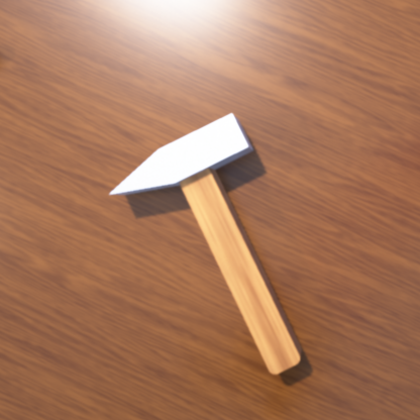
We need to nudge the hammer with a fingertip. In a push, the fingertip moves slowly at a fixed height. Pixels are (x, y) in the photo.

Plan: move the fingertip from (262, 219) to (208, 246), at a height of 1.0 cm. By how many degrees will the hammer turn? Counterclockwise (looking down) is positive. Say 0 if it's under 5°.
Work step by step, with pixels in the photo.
In the photo, it goes mostly left.
The center of mass is at (197, 167).
The push's line passes below the center of mass.
Pushing left, below the center of mass, turns it clockwise.
Answer: -26
